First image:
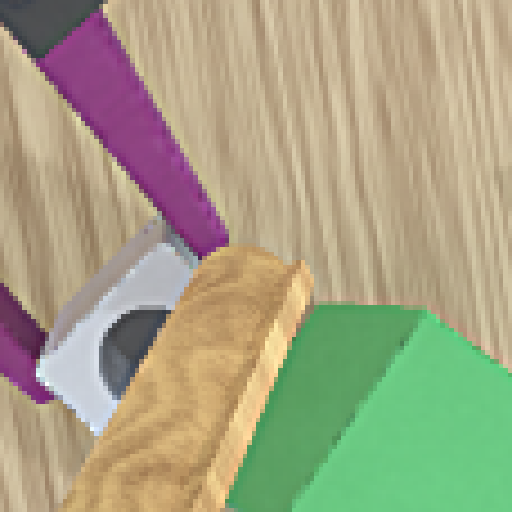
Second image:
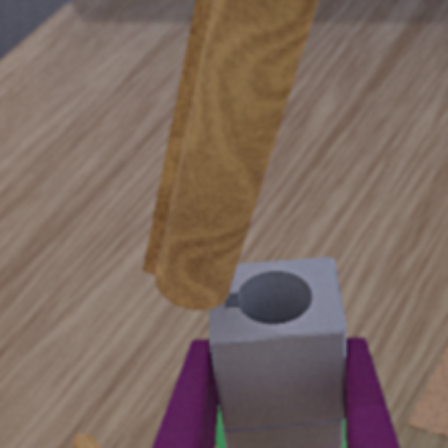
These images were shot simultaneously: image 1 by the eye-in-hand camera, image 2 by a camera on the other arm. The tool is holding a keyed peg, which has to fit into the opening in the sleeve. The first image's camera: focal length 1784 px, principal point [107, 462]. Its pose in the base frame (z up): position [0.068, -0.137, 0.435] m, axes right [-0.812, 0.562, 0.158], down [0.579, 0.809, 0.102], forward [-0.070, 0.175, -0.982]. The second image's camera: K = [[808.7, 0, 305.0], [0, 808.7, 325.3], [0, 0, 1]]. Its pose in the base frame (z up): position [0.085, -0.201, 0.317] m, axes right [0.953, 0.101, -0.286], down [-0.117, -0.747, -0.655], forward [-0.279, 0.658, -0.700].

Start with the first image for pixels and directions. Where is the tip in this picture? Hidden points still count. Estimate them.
[244, 295]

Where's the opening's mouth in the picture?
[151, 360]

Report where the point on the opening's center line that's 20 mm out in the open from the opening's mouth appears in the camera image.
[146, 400]

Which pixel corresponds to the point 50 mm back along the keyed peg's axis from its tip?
[141, 501]

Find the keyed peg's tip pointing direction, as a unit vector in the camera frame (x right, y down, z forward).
[0.26, -0.46, 0.85]

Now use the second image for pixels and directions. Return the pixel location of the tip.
[192, 283]

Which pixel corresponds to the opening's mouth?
[274, 296]

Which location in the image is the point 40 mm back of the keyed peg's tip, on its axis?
[246, 74]

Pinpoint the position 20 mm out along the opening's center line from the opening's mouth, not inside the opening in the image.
[269, 205]

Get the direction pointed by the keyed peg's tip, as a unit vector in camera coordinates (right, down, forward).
[-0.28, 0.68, 0.68]

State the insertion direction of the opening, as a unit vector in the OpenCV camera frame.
[0.02, 0.68, 0.73]

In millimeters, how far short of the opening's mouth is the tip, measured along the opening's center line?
3 mm

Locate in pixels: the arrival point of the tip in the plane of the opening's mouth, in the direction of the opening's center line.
[194, 296]

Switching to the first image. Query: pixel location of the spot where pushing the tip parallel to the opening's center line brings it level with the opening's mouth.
[243, 290]

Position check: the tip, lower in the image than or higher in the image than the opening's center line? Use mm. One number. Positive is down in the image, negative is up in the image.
-9

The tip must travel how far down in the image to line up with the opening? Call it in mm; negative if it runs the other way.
+9

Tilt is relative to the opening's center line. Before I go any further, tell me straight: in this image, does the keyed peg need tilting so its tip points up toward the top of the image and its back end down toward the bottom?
No

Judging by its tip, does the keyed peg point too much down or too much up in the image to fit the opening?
up

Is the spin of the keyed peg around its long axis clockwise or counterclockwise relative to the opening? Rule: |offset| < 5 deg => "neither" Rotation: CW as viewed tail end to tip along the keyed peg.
Clockwise

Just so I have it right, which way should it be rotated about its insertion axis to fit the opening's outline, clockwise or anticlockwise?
Anticlockwise

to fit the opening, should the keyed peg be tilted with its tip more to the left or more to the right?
left

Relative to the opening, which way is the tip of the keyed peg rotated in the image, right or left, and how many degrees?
Right, 12 degrees

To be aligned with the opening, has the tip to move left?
Yes

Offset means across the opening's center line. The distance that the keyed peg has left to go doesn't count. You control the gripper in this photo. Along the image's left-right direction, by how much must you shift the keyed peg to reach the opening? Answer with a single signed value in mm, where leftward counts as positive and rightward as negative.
+11 mm

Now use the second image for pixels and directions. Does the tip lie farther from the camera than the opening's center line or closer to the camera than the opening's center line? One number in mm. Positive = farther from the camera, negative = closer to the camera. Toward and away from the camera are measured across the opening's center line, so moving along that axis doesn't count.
+2

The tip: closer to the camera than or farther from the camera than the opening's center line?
Farther

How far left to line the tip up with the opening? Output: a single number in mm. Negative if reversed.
-14

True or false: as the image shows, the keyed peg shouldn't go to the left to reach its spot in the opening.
True
